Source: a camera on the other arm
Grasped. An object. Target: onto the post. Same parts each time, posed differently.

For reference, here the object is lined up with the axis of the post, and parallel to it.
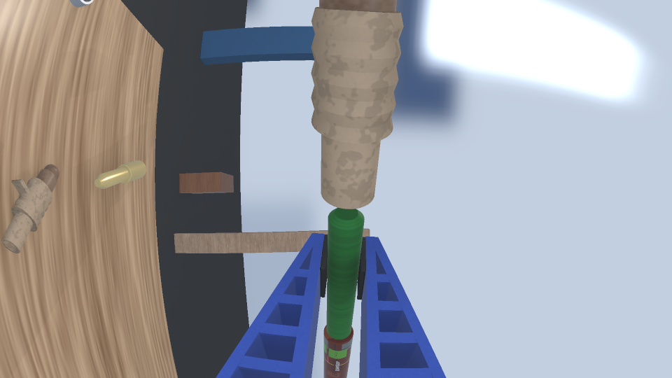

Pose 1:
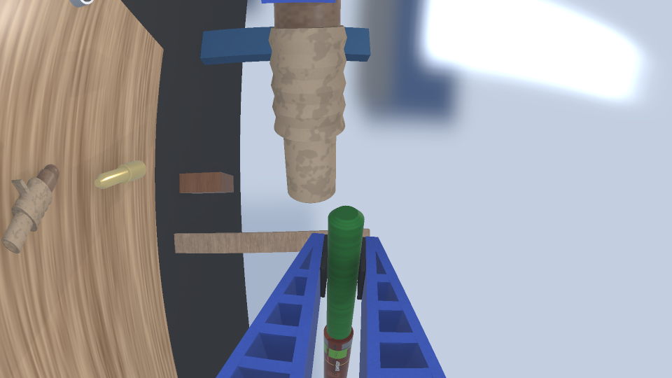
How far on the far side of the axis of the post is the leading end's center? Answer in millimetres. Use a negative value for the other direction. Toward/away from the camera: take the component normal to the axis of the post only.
8.7

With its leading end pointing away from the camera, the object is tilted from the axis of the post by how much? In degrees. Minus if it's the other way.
-3
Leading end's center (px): (311, 190)
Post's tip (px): (346, 212)
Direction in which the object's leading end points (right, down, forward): [-0.01, 0.84, 0.55]

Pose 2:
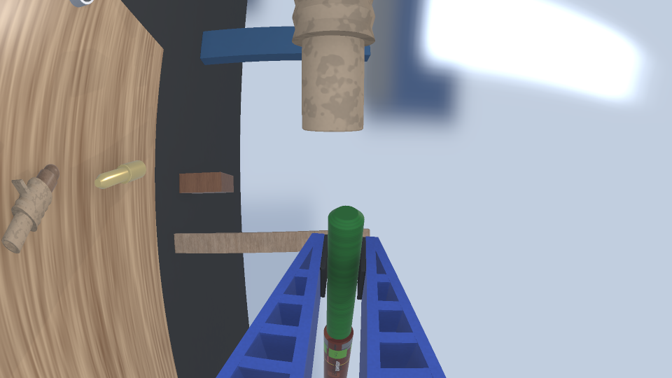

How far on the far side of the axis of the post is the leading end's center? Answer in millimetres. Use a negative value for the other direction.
-1.1

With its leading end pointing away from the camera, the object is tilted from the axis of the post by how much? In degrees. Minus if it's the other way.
-19
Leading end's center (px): (332, 129)
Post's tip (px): (346, 212)
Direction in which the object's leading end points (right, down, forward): [-0.01, 0.96, 0.29]

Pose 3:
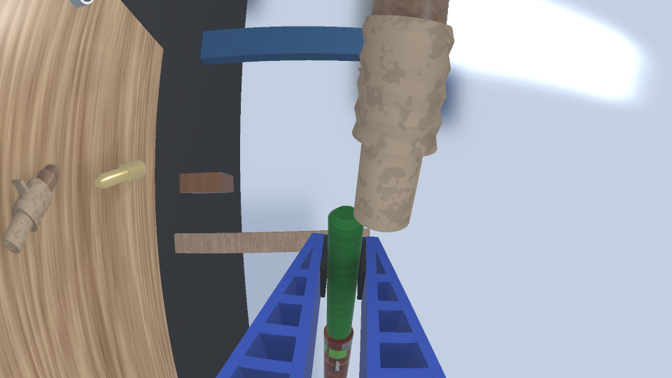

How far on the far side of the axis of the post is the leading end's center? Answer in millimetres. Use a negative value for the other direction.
-7.2

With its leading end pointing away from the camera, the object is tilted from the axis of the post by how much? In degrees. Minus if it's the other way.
-9
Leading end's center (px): (381, 217)
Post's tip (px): (346, 212)
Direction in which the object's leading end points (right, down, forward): [-0.08, 0.88, 0.46]

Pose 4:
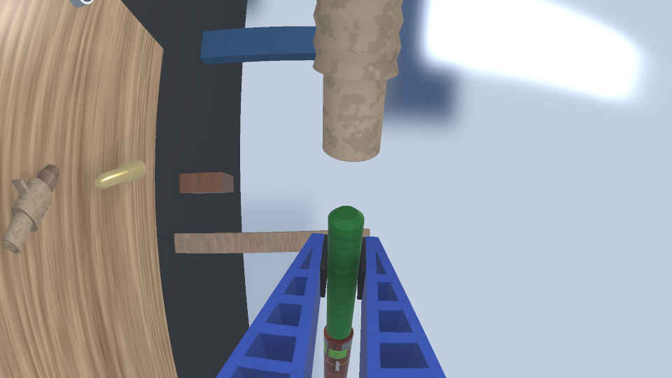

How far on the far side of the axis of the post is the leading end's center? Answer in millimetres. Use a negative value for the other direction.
1.6

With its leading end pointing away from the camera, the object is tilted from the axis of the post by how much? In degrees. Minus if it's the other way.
0
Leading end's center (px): (351, 148)
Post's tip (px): (346, 212)
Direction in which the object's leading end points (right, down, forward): [-0.03, 0.81, 0.59]
